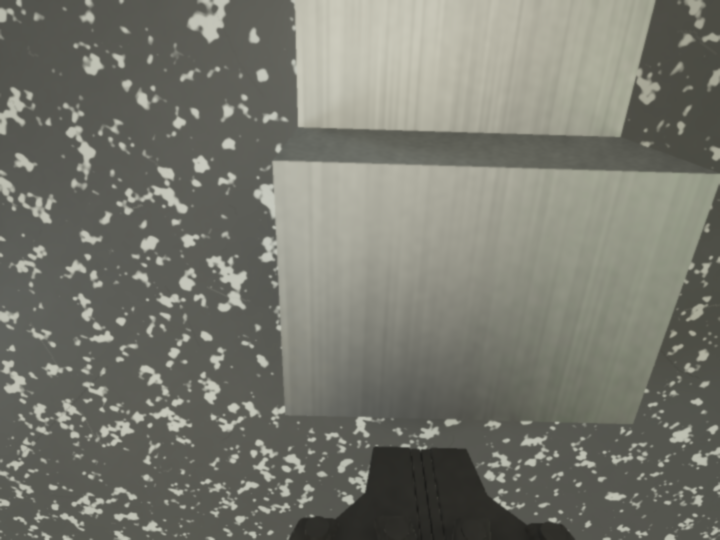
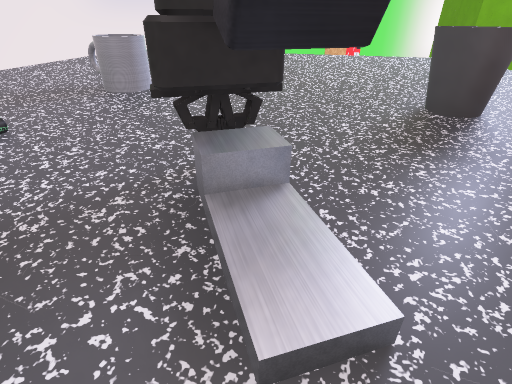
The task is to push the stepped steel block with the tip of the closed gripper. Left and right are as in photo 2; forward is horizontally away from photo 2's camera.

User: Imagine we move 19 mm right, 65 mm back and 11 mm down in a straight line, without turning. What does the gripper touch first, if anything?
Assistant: The stepped steel block
